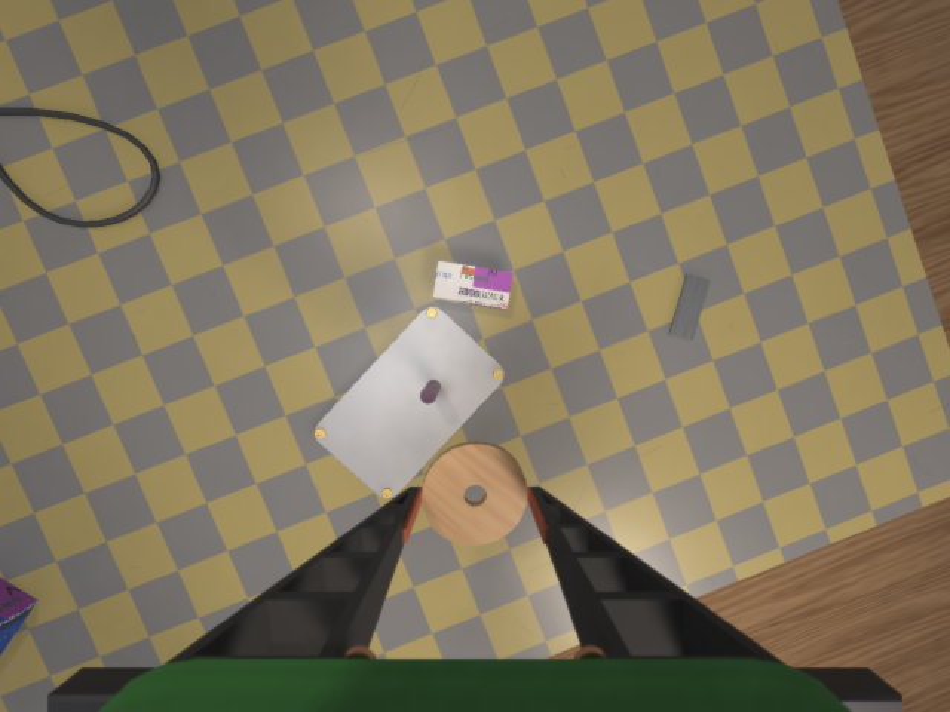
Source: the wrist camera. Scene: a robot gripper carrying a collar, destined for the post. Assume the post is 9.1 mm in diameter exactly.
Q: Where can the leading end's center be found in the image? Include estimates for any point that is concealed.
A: (474, 490)
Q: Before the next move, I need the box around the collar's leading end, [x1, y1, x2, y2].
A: [422, 440, 525, 539]
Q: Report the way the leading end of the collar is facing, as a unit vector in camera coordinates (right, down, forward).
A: [-0.08, -0.11, 0.99]
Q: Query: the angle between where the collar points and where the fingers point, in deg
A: 7.5
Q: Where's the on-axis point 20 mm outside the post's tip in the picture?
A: (424, 401)
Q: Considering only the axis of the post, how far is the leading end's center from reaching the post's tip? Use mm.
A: Hard to tell from nearly end-on: about 27 to 49 mm. A look from the side would settle it.
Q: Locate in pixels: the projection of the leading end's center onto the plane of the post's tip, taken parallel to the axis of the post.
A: (471, 457)
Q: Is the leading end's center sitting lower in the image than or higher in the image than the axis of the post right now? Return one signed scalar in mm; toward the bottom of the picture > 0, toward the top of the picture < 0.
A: 34
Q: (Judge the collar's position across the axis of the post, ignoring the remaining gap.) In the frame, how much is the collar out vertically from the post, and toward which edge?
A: 34 mm, toward the bottom edge
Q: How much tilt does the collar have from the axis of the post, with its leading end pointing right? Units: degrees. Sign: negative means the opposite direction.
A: -2.6
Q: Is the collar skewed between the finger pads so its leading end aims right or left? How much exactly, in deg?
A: Can't tell exactly from this view: somewhere between 14.0° left and 20.0° right. A closer look or another angle would help.
